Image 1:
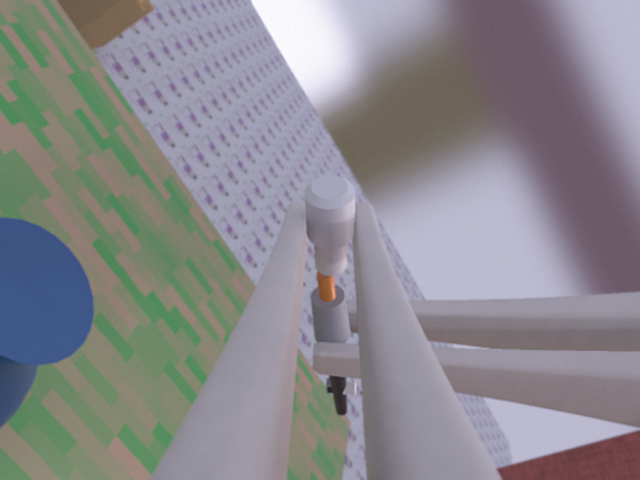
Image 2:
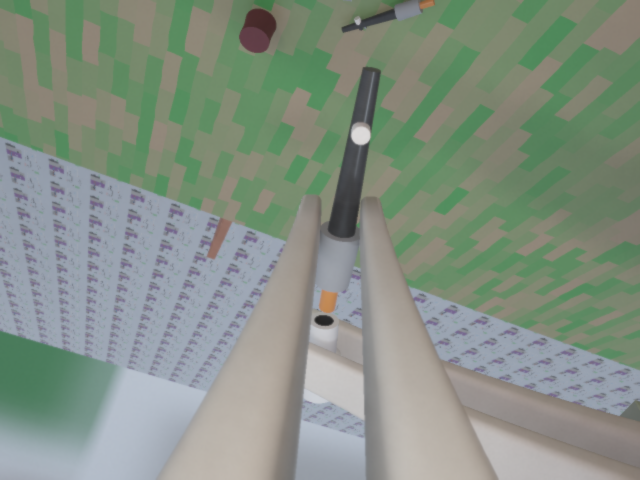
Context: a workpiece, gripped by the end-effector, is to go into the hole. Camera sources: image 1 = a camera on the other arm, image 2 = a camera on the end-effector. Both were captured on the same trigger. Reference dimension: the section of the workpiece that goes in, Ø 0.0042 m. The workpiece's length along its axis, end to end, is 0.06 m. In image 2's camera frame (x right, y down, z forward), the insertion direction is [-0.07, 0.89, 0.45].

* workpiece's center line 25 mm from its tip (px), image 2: x=342, y=222

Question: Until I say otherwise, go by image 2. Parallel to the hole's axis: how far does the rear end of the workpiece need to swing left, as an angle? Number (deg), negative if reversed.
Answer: 4

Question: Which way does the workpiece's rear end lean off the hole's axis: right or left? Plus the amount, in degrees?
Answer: 4 degrees right
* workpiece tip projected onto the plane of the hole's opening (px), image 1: x=324, y=264
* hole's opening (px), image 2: x=324, y=320
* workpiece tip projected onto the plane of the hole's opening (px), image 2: x=325, y=317
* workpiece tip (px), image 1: x=324, y=272
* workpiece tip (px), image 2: x=326, y=307
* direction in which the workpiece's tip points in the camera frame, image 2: [-0.14, 0.85, 0.51]
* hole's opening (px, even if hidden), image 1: x=330, y=263
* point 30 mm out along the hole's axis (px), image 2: x=333, y=211

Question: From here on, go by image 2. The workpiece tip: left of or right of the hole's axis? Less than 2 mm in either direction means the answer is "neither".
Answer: neither

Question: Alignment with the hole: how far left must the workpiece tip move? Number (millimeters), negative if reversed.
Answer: 0.4
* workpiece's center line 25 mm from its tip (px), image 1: x=332, y=338
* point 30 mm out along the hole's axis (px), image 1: x=332, y=336

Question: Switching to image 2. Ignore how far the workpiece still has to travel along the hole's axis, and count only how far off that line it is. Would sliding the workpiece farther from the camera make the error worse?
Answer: Yes

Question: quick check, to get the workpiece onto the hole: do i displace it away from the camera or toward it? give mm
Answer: toward the camera, 1.5 mm

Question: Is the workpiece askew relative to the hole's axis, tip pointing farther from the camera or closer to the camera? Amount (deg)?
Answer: 4 degrees farther
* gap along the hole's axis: 2.8 mm
